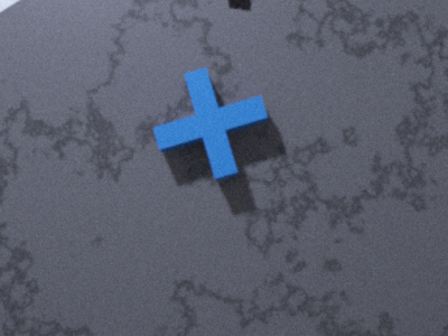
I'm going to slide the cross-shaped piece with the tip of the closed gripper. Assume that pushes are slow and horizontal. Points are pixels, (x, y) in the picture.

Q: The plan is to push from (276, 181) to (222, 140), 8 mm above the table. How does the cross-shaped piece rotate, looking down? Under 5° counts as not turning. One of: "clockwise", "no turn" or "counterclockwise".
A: clockwise
